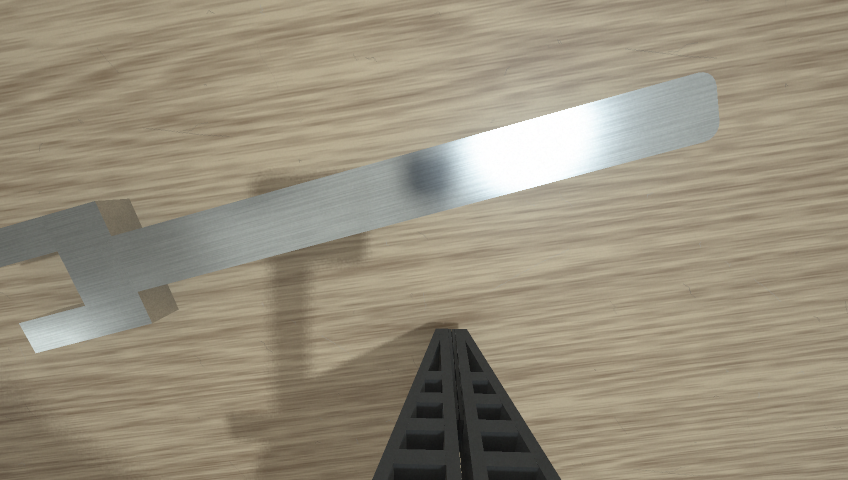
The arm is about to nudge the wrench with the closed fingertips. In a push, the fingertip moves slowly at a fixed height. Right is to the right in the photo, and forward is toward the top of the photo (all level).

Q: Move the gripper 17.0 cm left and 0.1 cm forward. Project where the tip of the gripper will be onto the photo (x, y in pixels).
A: [36, 338]

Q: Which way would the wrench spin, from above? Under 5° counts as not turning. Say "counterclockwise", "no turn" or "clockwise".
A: no turn

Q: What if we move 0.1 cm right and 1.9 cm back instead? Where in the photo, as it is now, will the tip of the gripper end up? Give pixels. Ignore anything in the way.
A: [451, 385]

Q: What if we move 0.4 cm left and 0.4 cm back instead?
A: [440, 351]

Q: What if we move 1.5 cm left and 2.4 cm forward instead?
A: [412, 288]

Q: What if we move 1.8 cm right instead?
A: [496, 343]
